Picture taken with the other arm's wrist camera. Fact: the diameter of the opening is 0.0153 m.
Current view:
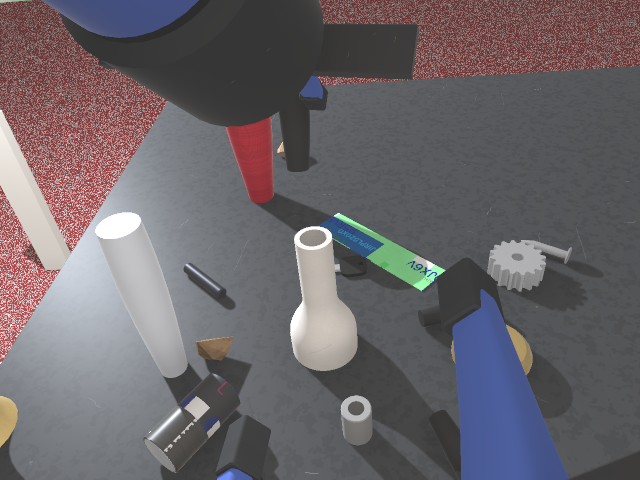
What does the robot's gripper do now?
Tilt the grasped plug's upper end 3° left and 11° toward the camera, pivoting on its lower end. Shift the grasped plug 3.6 mm right. Then guide it straight in.
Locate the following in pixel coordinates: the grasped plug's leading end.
[298, 168]
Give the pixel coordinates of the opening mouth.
[313, 237]
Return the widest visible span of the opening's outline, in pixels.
27 px
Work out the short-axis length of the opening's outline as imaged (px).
17 px
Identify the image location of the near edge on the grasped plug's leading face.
[298, 172]
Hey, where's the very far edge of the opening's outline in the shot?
[312, 229]
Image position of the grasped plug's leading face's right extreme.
[309, 167]
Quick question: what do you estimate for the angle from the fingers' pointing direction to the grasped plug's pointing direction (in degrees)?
59°
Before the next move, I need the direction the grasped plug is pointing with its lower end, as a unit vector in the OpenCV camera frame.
[0.05, 0.89, 0.46]
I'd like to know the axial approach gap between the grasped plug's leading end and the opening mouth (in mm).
45.2 mm
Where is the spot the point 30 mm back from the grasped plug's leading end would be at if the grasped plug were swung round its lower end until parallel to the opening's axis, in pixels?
[291, 113]
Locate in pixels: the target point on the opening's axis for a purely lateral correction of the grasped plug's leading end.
[305, 167]
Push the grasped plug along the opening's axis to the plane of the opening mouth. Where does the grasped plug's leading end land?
[306, 238]
